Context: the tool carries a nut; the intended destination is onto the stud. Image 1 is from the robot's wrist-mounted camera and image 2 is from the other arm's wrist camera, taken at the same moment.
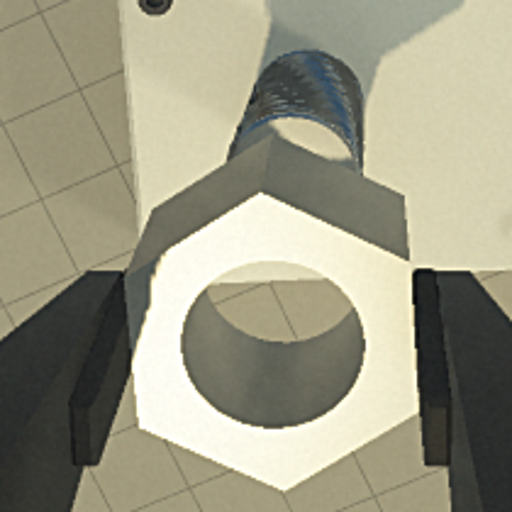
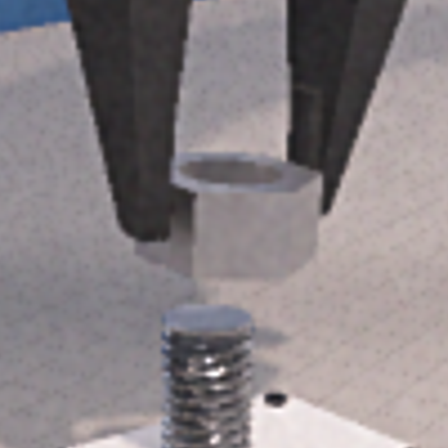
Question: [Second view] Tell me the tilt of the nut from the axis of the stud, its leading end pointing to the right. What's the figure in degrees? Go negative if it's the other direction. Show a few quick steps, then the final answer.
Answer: Leading end at [226, 256]
10 mm back along its center line: [229, 194]
If it were straight, that would be at [227, 194]
The difference has a component of 2.6 px to the right
At about 6.34 px/mm, that's 2.6 / 6.34 = 0.4 mm
Its rear end leans asin(0.4 / 10) = 2° that way, so its leading end points to the left
=> -2
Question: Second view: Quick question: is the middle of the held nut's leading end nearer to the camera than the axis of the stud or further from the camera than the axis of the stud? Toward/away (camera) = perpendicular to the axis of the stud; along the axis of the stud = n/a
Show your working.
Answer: The second view: leading end at [226, 256], stud at [208, 316]
The first view: leading end at [283, 267], stud at [292, 179]
Let g be the gap along the axis, d the offset away from the second view's camera, and s the offset to the right in the second view
s ≈ 2.8 mm
In the second view it looks 9.5 mm out along the axis: 0.96 g + 0.3 d = 9.5
In the first view it looks 8.8 mm out along the axis: 0.39 g - 0.84 d + 0.38 s = 8.8
Solving: g = 11.2 mm, d = -4.0 mm
=> nearer
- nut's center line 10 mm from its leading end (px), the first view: [275, 323]
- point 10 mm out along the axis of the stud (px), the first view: [284, 217]
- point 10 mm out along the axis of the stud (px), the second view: [208, 257]
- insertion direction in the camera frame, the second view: [-0.01, 0.90, 0.44]
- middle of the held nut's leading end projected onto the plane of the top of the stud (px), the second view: [225, 323]
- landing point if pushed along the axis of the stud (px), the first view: [292, 220]
